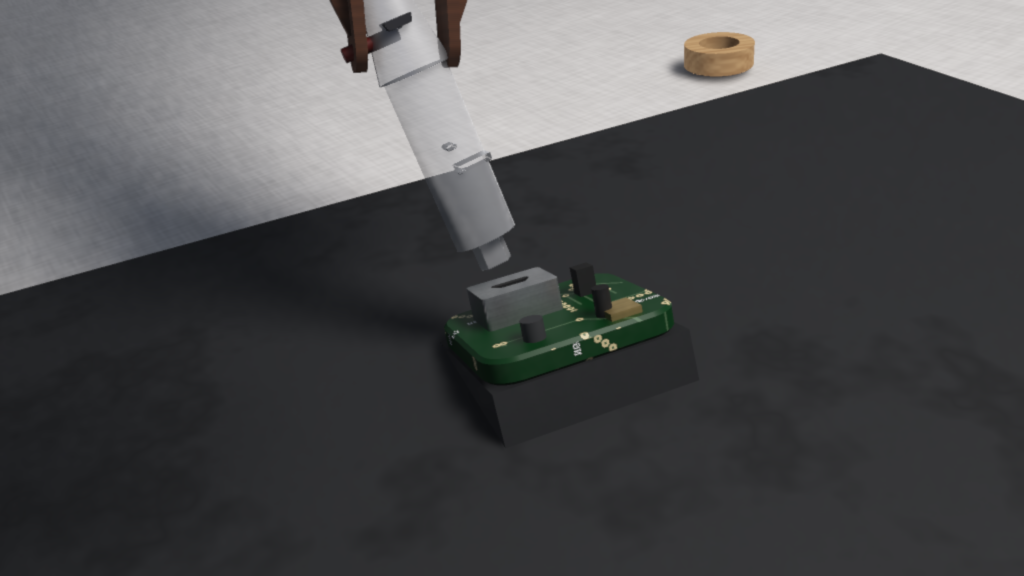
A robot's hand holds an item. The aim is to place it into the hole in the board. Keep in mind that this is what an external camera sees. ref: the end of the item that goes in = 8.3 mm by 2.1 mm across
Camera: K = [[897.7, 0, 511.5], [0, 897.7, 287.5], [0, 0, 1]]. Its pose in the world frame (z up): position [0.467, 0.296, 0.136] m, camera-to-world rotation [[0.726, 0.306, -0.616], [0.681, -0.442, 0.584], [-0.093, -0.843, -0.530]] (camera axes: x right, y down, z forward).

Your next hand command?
Swing the item's rear end 11 degrees right and 3 degrees to the far side, pivoting on its tip. Turn it 2 degrees counterclockwise, as seen from its rear end. Shift the item 0.24 cm right and 0.13 cm to the far side. Then push it straight in.
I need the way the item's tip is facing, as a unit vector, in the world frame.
[0.33, 0.06, -0.94]
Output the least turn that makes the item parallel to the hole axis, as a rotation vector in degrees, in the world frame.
[-10, 5, -3]
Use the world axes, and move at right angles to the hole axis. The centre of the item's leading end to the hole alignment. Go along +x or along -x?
+x
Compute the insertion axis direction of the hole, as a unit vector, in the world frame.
[0.25, -0.11, -0.96]
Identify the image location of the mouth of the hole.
(511, 282)
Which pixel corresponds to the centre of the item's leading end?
(497, 264)
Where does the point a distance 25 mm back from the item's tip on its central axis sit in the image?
(457, 171)
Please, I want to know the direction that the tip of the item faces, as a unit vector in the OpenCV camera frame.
[0.37, 0.87, 0.33]
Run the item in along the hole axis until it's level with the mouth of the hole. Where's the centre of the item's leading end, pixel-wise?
(502, 286)
